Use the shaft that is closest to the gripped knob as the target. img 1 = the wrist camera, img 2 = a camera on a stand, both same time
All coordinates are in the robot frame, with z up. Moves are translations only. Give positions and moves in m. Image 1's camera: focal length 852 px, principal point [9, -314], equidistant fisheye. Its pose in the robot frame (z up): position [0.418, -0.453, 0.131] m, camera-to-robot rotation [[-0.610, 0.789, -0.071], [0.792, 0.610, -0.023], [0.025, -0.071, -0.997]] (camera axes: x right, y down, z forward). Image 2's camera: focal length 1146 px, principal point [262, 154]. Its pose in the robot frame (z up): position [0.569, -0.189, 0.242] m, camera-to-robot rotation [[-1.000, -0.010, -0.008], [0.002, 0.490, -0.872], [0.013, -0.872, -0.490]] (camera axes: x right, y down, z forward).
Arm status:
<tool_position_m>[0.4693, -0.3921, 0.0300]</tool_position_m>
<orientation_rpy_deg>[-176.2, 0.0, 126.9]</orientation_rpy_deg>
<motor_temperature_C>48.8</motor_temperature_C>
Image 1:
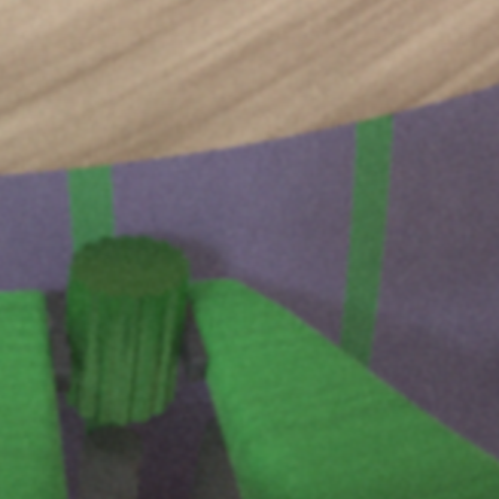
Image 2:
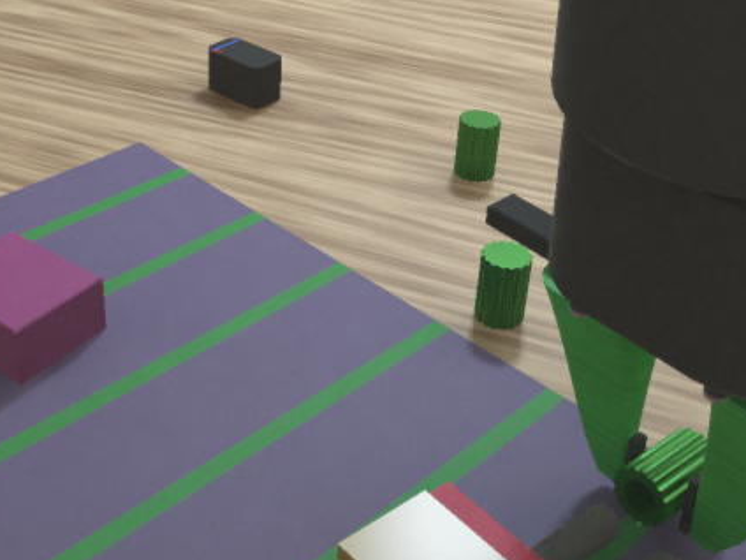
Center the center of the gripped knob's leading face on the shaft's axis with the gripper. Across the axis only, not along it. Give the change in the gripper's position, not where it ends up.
[0.0000, 0.0000, -0.0001]
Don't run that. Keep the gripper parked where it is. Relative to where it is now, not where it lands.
[0.0000, 0.0000, 0.0000]
